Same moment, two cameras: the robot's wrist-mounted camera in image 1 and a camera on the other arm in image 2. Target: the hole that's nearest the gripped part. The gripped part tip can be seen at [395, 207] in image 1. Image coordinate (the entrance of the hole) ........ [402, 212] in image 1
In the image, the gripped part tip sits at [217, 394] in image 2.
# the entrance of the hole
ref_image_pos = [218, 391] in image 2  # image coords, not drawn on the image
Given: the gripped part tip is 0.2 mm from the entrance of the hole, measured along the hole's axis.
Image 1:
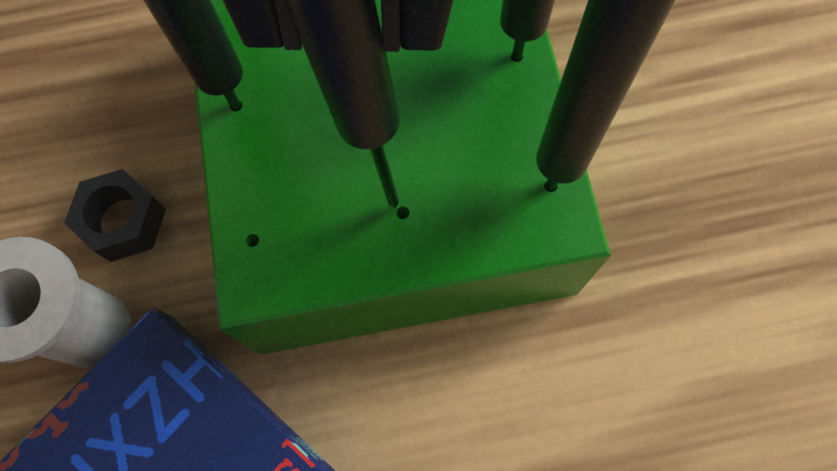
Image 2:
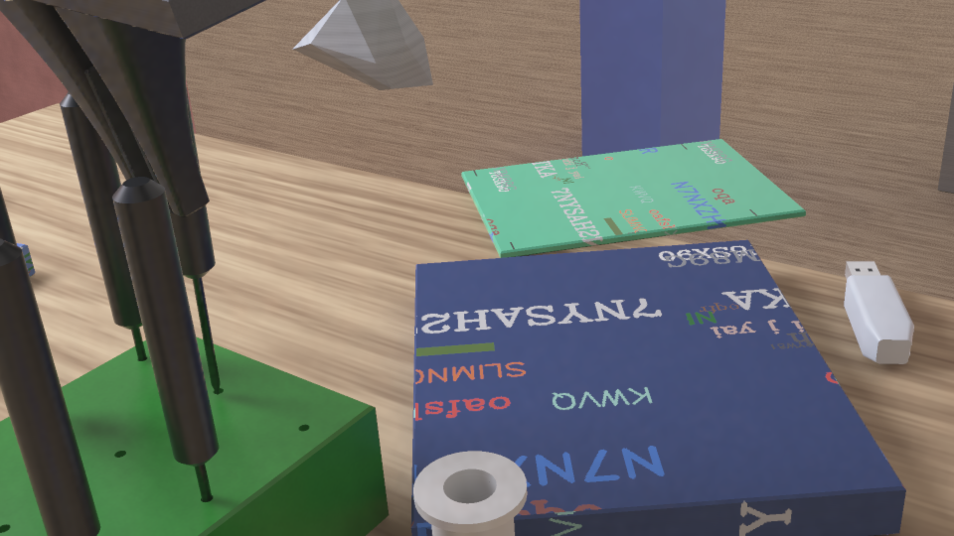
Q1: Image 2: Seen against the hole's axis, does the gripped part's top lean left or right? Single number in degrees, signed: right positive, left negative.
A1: 1
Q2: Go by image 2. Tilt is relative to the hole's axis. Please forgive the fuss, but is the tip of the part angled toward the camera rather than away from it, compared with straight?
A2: No
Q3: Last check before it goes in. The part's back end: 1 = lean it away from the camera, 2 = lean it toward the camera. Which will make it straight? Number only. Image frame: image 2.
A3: 1
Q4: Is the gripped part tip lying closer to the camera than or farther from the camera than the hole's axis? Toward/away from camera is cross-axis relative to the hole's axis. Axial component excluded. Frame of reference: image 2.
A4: closer
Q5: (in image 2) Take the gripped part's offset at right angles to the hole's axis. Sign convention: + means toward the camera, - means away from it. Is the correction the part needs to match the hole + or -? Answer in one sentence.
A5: The correction is -.
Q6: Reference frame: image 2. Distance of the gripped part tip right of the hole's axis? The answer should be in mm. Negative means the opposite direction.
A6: 0
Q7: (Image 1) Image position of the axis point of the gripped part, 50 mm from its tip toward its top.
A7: [344, 44]
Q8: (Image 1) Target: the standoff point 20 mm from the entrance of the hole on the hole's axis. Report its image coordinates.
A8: [397, 166]
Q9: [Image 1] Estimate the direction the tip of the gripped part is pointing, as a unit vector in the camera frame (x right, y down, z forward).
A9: [0.08, 0.31, 0.95]
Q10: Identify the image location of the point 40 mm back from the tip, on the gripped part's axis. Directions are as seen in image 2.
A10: [189, 233]
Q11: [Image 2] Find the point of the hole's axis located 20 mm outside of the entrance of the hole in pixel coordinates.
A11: [202, 312]
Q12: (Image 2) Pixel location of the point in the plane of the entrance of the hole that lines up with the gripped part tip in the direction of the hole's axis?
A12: [217, 395]
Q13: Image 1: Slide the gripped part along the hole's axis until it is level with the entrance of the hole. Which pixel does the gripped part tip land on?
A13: [395, 207]
